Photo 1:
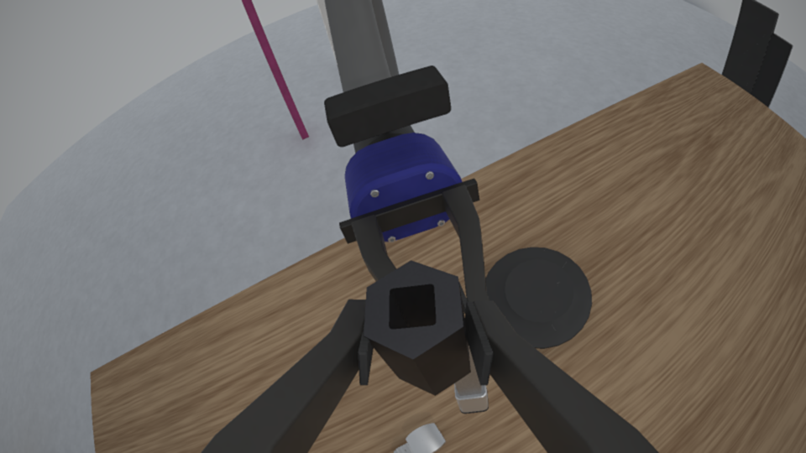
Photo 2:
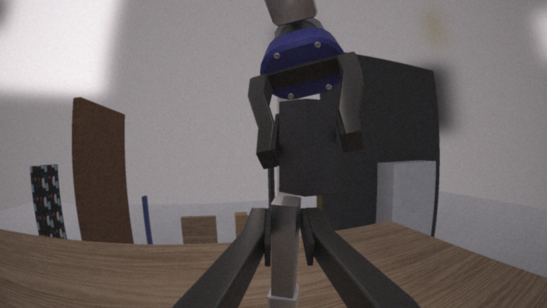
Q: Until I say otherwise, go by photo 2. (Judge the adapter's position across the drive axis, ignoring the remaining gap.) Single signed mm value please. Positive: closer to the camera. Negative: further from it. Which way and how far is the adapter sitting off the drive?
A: -9.5
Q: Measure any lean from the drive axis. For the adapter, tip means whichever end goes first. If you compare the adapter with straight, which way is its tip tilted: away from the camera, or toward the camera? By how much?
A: Toward the camera, 7 degrees
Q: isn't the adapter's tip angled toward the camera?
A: yes
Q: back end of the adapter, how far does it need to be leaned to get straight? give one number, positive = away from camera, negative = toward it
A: -7°
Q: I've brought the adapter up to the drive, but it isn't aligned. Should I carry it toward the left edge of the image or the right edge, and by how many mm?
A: The left edge, 10.5 mm
